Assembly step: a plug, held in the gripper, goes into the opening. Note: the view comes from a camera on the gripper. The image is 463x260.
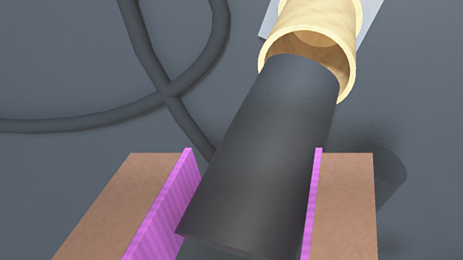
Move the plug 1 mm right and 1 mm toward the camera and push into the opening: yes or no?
No. That move goes the wrong way. Swing the plug's back end 6 deg right and 31 deg toward the camera, pivoting on its leading end. Shift the plug 1 mm right and 1 mm away from the camera. Then push it straight in.
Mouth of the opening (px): (307, 70)
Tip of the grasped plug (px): (302, 78)
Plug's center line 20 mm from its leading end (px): (269, 164)
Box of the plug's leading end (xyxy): [265, 53, 339, 99]
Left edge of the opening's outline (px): (264, 59)
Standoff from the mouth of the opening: 6 mm
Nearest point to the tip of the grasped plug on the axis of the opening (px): (304, 83)
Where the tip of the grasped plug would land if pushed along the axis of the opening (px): (305, 65)
